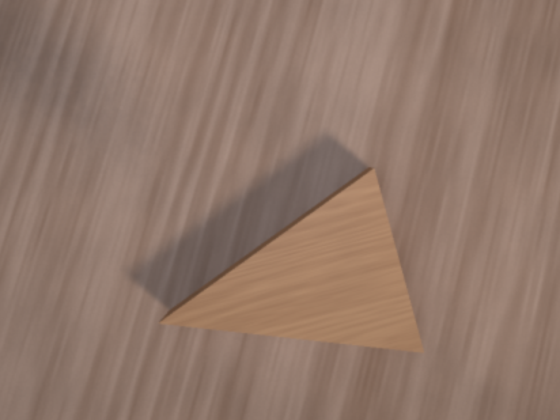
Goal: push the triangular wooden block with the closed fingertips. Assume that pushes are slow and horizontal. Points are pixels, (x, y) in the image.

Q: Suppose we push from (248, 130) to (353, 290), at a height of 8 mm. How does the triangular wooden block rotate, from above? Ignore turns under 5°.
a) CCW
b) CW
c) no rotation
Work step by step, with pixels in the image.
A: In the image, it goes mostly down.
The center of mass is at (318, 274).
The push's line passes right of the center of mass.
Pushing down, right of the center of mass, turns it clockwise.
Answer: b
